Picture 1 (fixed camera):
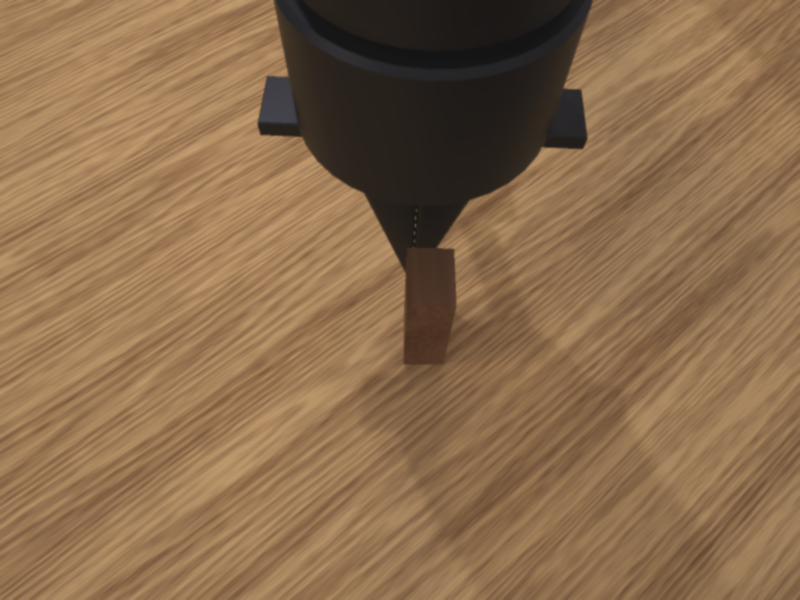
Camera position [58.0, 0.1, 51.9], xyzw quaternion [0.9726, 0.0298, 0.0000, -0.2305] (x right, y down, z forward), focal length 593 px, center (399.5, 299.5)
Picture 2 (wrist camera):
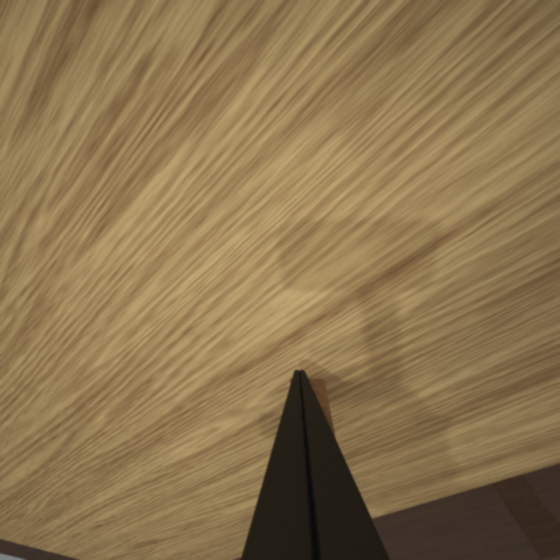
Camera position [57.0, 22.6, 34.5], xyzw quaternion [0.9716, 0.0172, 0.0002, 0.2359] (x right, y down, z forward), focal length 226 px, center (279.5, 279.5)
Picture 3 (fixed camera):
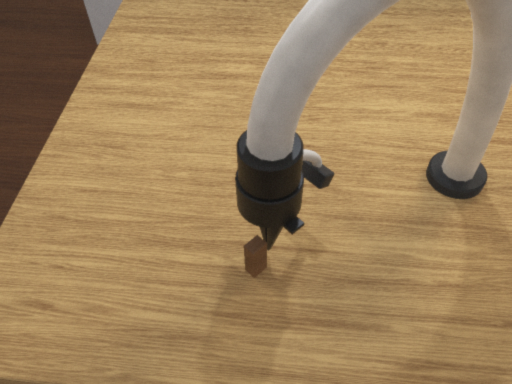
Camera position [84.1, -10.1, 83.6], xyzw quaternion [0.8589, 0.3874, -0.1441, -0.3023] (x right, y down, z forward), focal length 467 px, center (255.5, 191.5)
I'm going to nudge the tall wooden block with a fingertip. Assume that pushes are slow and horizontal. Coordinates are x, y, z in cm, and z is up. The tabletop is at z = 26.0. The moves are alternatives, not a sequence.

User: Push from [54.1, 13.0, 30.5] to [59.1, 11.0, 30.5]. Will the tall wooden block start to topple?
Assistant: Yes

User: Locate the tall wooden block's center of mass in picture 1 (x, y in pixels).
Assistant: [426, 311]

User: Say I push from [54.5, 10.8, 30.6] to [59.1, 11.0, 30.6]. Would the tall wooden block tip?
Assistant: Yes
